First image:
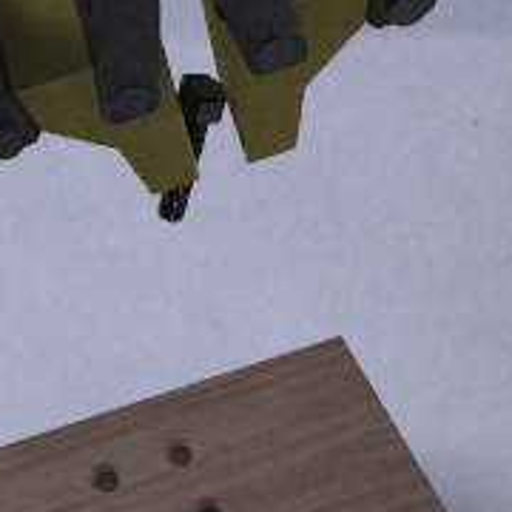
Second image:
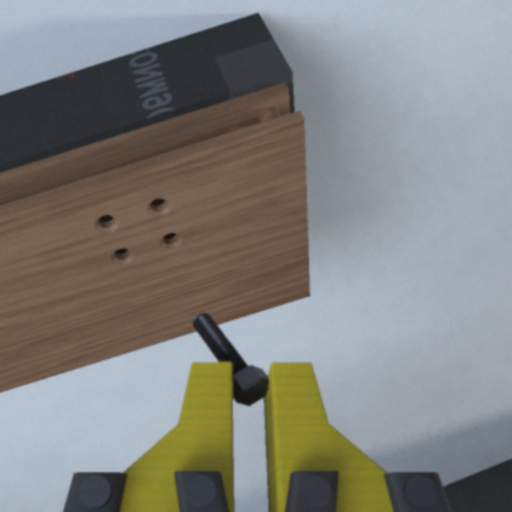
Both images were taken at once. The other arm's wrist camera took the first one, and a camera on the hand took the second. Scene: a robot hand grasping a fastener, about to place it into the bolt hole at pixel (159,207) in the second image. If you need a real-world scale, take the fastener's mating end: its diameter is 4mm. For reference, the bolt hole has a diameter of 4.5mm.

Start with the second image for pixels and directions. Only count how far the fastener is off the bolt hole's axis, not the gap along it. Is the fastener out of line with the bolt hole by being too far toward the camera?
Yes
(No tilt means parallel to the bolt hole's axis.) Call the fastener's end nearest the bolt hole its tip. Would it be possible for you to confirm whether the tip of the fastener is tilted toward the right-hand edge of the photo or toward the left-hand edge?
It is tilted toward the left-hand edge.
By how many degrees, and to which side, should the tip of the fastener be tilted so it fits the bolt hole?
15° to the right
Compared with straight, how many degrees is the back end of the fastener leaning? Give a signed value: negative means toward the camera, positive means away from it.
-7°
